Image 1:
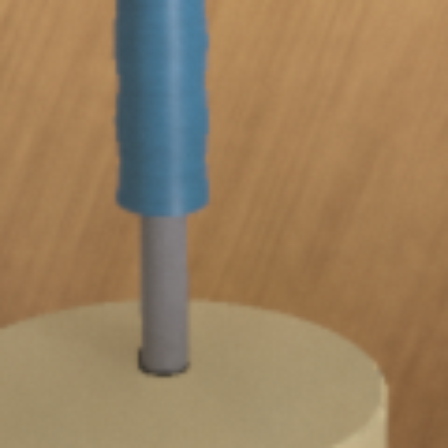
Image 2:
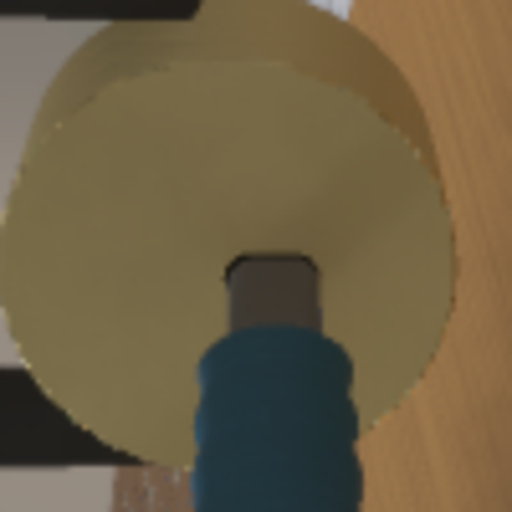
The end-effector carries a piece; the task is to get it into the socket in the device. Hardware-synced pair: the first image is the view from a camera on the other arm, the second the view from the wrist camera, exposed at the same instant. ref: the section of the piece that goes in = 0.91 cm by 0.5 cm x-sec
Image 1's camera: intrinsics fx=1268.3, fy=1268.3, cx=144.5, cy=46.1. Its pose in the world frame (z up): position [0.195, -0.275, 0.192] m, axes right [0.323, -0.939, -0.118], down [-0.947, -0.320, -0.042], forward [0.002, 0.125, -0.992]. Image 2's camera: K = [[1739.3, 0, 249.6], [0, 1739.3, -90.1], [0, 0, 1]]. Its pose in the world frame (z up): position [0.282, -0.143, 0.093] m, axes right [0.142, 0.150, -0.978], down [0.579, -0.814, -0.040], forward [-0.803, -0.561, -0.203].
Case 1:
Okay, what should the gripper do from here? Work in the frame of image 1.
It's lined up and straight, so slide it straight in.
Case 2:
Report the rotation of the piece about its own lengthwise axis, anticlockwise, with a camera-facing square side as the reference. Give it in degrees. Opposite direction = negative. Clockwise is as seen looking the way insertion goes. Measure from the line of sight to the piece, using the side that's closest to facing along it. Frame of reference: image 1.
0
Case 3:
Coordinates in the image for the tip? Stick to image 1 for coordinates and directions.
(164, 356)
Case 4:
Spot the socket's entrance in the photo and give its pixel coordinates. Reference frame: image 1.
(163, 358)
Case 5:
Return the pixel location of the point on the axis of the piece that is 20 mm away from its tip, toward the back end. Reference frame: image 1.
(162, 175)
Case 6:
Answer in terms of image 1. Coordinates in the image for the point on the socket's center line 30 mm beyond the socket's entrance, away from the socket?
(159, 84)
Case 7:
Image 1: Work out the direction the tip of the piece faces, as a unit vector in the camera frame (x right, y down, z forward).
[0.01, 0.99, 0.15]
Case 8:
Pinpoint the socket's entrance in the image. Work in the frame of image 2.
(271, 277)
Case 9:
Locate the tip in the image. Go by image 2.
(273, 280)
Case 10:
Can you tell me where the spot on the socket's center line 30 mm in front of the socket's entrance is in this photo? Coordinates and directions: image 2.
(273, 448)
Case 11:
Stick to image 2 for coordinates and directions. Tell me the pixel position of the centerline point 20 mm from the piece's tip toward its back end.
(275, 387)
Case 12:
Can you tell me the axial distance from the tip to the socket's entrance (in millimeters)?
0
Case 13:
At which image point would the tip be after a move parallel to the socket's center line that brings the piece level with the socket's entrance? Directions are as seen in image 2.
(273, 279)
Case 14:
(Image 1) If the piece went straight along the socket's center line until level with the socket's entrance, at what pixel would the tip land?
(164, 357)
